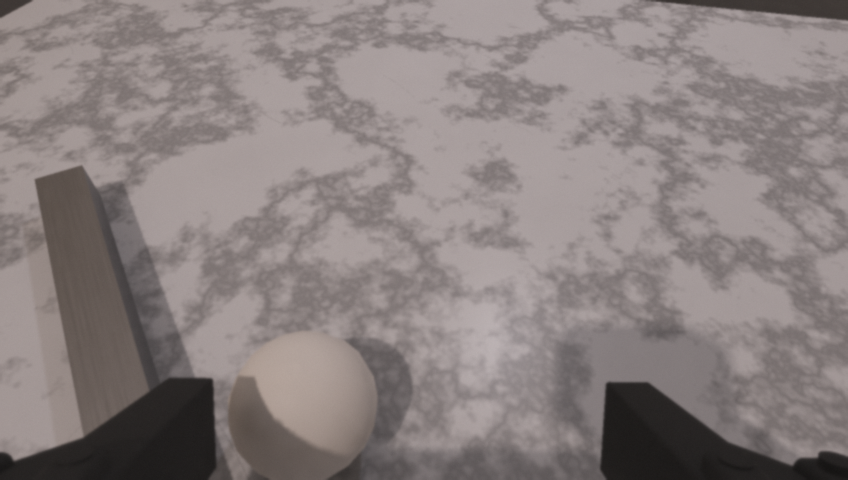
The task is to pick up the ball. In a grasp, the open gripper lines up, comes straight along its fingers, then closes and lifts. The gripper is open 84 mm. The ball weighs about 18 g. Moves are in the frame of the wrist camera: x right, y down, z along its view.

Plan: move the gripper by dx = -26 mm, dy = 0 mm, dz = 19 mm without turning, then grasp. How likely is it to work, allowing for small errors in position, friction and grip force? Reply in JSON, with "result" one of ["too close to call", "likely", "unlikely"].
{"result": "likely"}

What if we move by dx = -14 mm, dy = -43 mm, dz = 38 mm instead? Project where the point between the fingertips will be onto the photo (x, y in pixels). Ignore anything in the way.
(365, 230)

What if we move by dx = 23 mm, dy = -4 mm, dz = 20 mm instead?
(500, 380)

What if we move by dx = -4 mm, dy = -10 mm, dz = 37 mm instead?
(399, 343)

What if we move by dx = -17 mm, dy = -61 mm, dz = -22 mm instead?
(309, 118)
